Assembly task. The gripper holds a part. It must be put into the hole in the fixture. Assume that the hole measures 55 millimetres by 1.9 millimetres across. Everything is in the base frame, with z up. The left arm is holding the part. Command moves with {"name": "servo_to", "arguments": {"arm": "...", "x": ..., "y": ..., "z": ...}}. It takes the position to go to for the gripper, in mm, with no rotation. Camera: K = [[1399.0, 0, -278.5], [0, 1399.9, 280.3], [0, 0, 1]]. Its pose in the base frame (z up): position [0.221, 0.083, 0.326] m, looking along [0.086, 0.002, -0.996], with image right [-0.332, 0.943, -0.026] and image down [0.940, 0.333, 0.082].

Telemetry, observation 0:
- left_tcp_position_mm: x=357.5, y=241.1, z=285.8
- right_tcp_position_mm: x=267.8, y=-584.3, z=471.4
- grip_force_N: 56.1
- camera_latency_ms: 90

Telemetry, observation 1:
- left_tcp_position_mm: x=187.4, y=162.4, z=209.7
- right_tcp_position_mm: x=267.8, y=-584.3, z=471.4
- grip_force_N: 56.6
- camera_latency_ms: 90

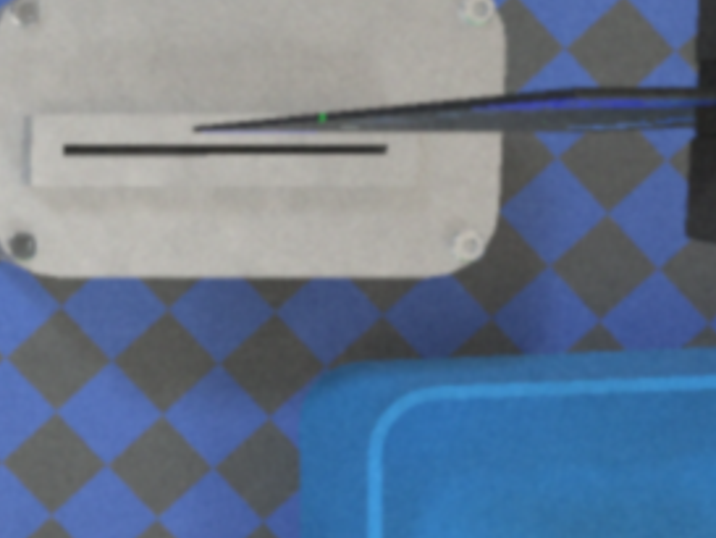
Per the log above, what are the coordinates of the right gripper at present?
x=267.8, y=-584.3, z=471.4

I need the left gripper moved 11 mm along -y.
{"name": "servo_to", "arguments": {"arm": "left", "x": 187.4, "y": 151.4, "z": 209.7}}
